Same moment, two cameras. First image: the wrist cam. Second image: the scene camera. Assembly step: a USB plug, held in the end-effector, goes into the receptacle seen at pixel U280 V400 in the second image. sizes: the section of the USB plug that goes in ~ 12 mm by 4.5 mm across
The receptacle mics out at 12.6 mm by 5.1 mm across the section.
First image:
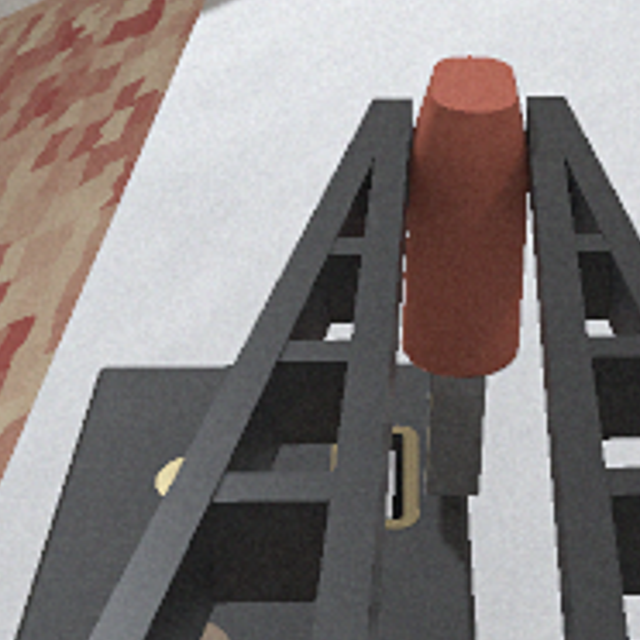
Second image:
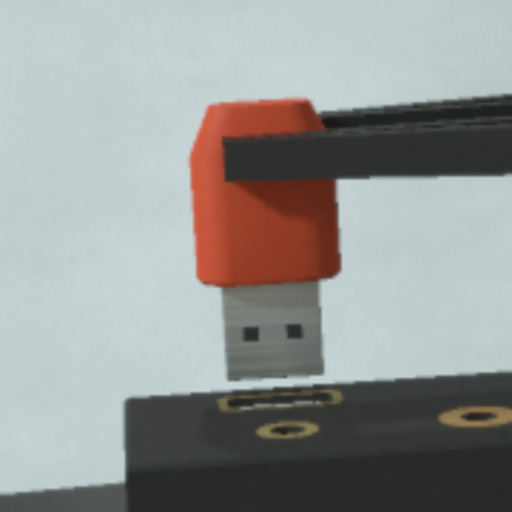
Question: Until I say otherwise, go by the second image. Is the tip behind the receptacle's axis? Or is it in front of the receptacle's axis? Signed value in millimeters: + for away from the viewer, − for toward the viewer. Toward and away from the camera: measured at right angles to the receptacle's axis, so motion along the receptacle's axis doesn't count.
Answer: 6.6
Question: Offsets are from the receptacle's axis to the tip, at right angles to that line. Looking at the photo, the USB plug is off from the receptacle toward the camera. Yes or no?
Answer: No
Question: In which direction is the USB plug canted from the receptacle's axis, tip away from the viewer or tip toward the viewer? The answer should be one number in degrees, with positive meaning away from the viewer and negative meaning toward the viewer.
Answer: -2
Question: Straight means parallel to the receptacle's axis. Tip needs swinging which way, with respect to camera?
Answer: Away from the camera.
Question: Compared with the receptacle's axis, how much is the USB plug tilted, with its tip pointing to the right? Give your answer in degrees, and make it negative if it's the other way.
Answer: 0
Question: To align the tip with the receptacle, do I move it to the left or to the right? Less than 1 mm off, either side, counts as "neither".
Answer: neither
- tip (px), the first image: (452, 455)
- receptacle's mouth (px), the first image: (374, 475)
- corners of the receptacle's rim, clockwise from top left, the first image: (346, 434), (404, 433), (405, 520), (342, 521)
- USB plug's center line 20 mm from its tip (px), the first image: (465, 237)
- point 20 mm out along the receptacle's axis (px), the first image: (377, 257)
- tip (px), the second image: (275, 375)
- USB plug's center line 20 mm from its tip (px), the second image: (265, 213)
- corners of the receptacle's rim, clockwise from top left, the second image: (227, 399), (330, 392), (333, 402), (228, 409)
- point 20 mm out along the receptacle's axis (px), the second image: (270, 237)
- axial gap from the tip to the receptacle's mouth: 1.7 mm
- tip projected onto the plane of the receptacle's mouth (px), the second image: (276, 388)
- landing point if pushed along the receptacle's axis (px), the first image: (452, 473)
